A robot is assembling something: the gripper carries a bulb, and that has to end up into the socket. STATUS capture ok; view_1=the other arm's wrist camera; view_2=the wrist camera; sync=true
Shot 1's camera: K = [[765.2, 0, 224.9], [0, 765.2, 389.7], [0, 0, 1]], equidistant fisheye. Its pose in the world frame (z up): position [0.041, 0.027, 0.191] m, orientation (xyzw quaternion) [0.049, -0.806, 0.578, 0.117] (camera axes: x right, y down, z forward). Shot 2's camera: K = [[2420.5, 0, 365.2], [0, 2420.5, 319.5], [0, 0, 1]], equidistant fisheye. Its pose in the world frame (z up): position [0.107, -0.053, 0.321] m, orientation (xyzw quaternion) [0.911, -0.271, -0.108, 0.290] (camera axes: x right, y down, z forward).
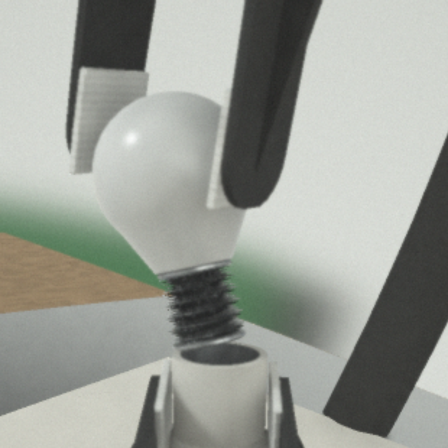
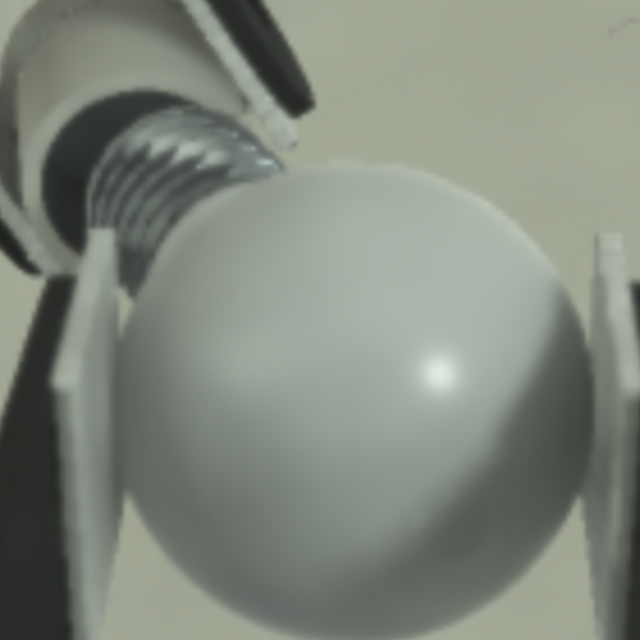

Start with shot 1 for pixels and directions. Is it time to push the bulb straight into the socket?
No. Swing the bulb's tail end 12 deg right and 9 deg closer to the camera, pivoting on its leading end. Shift the bulb 2.2 mm right and 1.6 mm closer to the camera. Then slide it straight in.
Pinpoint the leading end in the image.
(210, 342)
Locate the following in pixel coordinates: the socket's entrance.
(220, 353)
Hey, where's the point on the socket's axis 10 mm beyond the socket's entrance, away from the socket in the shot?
(220, 308)
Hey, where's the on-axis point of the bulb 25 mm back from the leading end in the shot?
(186, 229)
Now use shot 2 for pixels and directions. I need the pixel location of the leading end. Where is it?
(174, 192)
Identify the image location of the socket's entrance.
(141, 182)
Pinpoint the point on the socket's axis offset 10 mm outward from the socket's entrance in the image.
(150, 233)
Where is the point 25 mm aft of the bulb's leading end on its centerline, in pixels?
(285, 324)
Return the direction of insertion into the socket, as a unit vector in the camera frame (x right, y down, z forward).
[-0.16, -0.47, 0.87]
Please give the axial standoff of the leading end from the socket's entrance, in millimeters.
2.1
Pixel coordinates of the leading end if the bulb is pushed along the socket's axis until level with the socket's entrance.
(172, 182)
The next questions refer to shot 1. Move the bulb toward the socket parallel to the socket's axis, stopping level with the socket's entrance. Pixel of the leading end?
(209, 351)
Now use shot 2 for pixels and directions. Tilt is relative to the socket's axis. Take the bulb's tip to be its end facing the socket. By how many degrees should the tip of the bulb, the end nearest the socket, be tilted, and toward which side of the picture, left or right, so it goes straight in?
15° to the right
